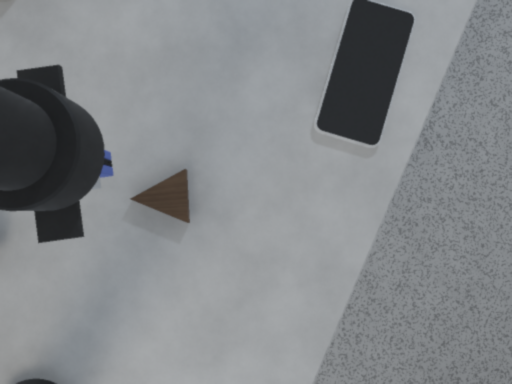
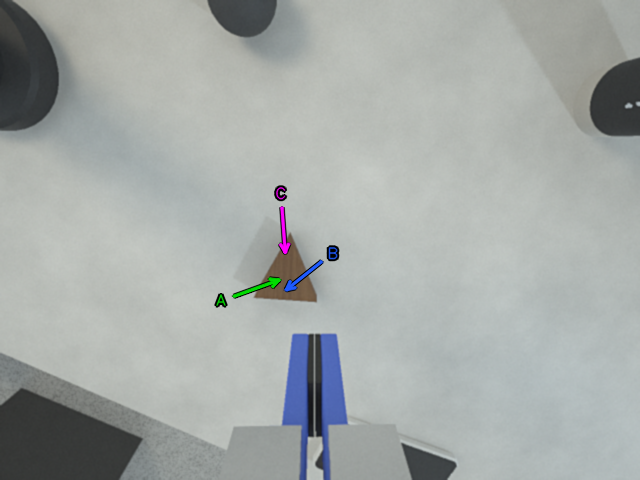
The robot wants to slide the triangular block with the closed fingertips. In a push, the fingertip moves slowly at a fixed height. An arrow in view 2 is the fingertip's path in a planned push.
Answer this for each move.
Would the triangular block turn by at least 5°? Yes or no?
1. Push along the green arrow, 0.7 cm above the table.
Yes
